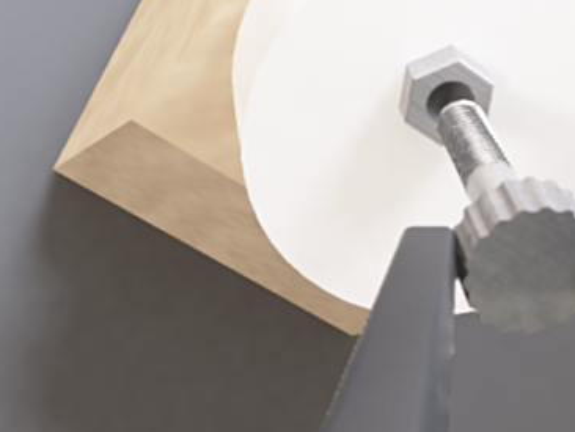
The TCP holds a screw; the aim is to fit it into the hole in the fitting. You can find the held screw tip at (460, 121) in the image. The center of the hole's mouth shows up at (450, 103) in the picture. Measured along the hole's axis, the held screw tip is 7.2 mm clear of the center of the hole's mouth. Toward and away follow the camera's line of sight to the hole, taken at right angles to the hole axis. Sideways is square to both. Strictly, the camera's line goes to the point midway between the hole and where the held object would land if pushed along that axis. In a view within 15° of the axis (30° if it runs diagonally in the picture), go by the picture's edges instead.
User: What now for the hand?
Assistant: It's lined up and straight, so guide it straight in.
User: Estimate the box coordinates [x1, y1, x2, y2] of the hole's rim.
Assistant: [426, 80, 474, 126]
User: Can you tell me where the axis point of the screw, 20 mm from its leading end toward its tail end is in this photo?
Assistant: (490, 182)
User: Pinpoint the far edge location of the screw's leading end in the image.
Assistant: (469, 140)
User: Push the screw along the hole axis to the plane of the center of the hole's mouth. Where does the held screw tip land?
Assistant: (450, 102)
